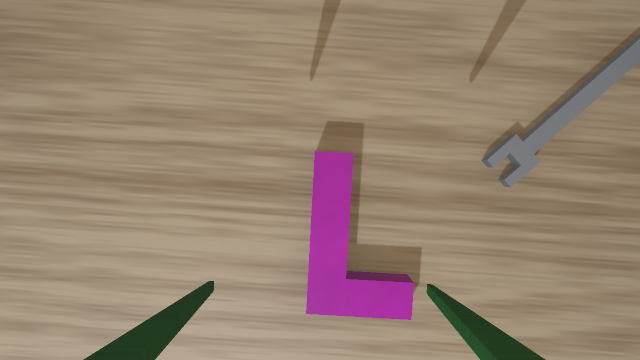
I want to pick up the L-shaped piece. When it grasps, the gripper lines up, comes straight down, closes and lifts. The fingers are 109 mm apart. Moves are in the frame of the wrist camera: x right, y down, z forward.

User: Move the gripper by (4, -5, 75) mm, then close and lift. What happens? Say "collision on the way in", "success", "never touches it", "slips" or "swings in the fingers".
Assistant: success

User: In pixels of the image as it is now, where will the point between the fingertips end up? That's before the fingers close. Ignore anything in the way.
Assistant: (325, 244)

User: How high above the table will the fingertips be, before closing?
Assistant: 10 mm

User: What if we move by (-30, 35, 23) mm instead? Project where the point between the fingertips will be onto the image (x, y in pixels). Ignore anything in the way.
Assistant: (270, 330)

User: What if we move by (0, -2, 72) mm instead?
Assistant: (320, 247)

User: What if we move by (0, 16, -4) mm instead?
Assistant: (320, 321)
